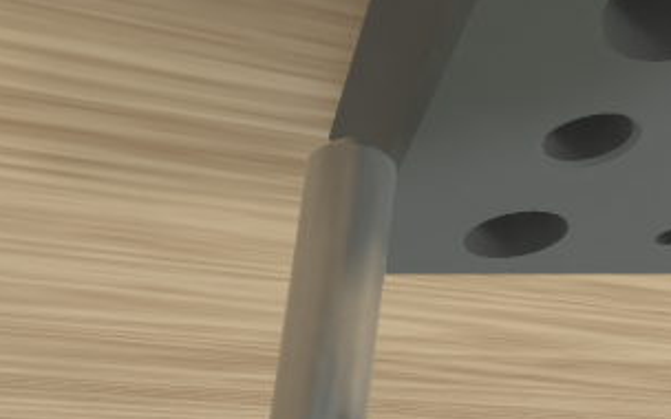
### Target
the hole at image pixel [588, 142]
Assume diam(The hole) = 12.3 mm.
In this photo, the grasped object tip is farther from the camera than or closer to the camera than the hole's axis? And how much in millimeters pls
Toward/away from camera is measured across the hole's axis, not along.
Closer, 14.3 mm
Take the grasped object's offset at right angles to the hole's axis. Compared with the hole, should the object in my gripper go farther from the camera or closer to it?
It should go farther from the camera.
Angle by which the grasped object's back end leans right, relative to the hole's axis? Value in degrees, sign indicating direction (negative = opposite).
-11
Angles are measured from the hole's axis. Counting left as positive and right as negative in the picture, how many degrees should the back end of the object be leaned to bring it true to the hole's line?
-11°
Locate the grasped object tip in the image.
(353, 154)
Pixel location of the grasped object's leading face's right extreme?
(382, 153)
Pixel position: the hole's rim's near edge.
(590, 118)
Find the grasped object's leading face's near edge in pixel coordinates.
(347, 138)
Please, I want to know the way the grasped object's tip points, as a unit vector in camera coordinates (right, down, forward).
[0.14, -0.95, 0.26]
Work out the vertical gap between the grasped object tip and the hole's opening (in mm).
3.6 mm
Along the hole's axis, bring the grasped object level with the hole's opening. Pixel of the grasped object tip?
(351, 130)
